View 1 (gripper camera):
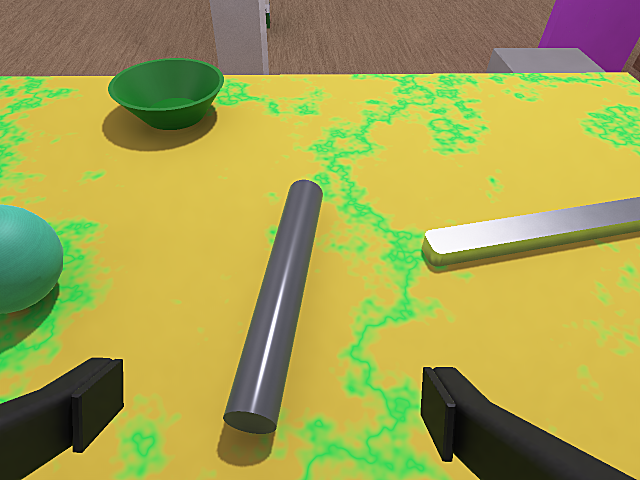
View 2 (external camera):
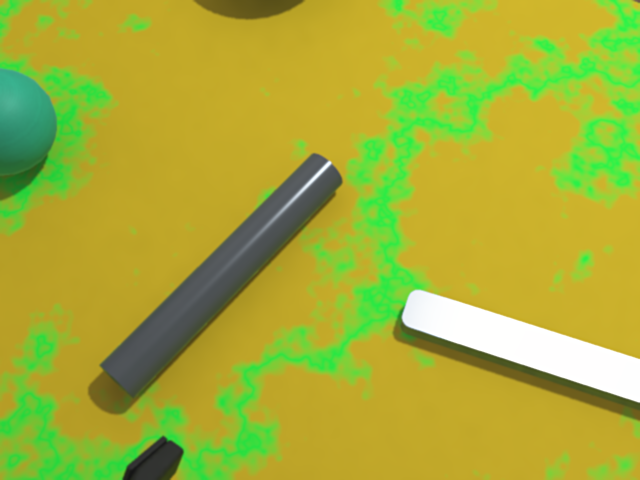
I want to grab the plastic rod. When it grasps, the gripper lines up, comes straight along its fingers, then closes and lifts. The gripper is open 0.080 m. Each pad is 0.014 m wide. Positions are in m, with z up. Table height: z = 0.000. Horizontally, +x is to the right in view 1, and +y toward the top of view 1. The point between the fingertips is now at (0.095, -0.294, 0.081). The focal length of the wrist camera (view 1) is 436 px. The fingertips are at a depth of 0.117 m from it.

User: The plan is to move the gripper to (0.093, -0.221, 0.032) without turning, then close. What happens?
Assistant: The fingers miss it, and close on air.

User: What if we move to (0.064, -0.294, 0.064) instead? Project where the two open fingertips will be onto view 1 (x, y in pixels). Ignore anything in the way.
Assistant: (35, 407) and (307, 414)

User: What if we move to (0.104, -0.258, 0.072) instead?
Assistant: (193, 293) and (426, 300)

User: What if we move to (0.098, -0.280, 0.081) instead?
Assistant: (149, 336) and (423, 344)

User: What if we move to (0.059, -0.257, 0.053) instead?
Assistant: (81, 321) and (296, 328)

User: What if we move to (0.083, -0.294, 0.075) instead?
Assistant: (88, 391) and (376, 399)

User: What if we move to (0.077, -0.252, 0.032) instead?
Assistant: (147, 339) and (340, 344)

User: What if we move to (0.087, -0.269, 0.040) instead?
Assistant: (156, 369) and (370, 375)

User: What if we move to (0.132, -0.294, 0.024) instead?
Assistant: (272, 455) and (491, 461)
